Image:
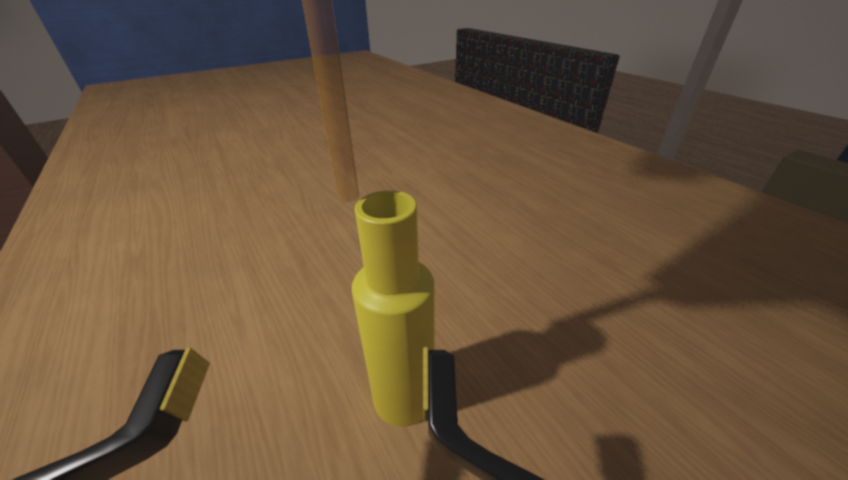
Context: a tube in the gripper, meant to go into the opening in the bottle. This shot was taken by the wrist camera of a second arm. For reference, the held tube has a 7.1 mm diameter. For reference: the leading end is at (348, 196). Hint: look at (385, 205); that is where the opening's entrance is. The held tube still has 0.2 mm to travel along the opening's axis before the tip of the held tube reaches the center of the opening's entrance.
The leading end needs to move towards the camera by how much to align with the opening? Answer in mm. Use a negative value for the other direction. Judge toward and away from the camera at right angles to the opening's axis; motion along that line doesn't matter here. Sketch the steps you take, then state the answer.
Leading end at (348, 196), opening at (385, 205)
Gap along the axis ≈ 0.2 mm
Pushed straight in, it lands at (348, 196)
Its miss has a component of 12.4 px away from the camera
Scale that way ≈ 1.56 px/mm
Offset = 12.4 / 1.56 = 7.9 mm
Answer: 7.9

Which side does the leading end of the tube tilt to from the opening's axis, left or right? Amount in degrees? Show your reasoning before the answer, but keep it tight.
Leading end at (348, 196)
50 mm back along its center line: (320, 22)
If it were straight, that would be at (320, 22)
The difference has a component of 0.5 px right
At about 4.09 px/mm, that's 0.5 / 4.09 = 0.1 mm
Its top leans asin(0.1 / 50) = 0° that way
Answer: 0°

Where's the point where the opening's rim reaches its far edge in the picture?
(383, 193)

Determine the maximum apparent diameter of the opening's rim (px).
49 px

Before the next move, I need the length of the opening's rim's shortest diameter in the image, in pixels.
25 px

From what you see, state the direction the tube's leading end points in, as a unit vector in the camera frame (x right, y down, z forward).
[0.01, 0.80, 0.61]

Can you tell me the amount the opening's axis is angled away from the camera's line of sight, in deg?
58°

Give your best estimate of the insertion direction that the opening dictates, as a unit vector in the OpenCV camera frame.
[0.02, 0.79, 0.61]
